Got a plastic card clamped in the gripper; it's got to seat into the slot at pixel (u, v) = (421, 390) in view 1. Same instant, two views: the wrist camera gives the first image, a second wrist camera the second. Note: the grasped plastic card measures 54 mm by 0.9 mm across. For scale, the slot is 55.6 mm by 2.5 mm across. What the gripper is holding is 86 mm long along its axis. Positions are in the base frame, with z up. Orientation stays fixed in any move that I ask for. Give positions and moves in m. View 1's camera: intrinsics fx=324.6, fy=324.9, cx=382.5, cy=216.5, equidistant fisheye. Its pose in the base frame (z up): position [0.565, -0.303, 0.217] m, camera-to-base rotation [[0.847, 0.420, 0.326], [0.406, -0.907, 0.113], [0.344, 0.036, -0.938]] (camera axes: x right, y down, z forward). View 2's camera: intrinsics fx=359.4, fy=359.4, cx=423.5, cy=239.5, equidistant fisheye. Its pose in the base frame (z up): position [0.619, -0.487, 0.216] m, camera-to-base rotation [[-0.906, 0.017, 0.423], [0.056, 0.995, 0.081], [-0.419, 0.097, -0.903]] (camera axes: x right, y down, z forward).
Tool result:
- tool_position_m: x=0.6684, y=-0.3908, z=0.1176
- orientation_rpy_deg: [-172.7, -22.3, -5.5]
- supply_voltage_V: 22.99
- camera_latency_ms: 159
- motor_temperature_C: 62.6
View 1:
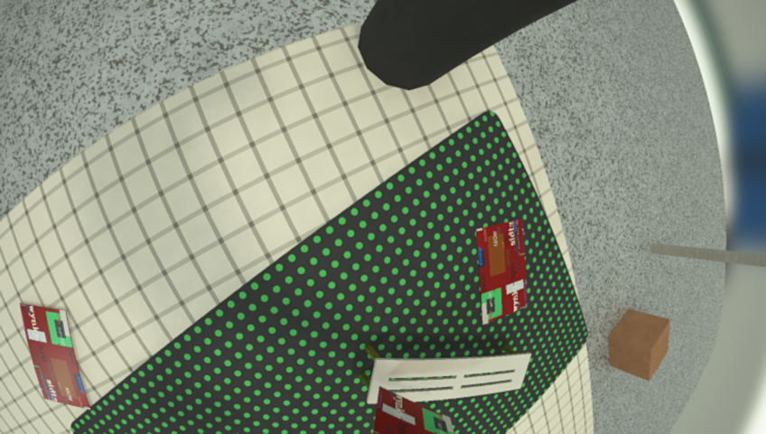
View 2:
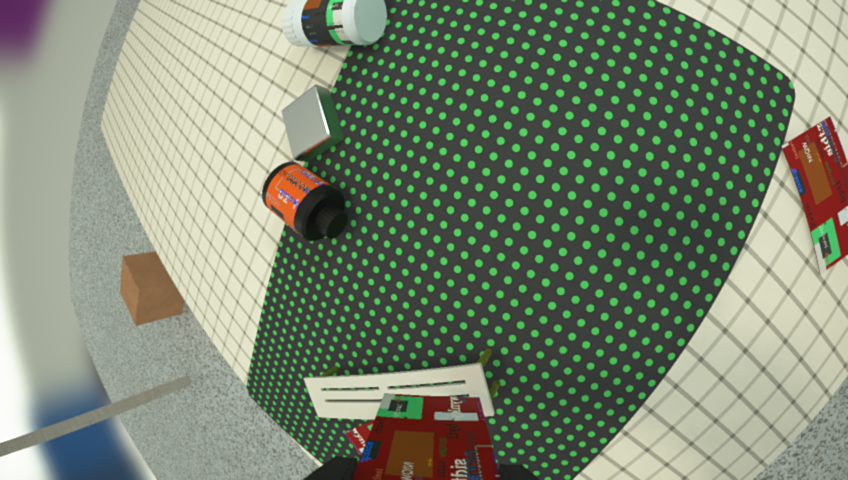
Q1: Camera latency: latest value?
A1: 159 ms

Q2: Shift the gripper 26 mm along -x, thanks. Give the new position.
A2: x=0.6424, y=-0.3908, z=0.1176
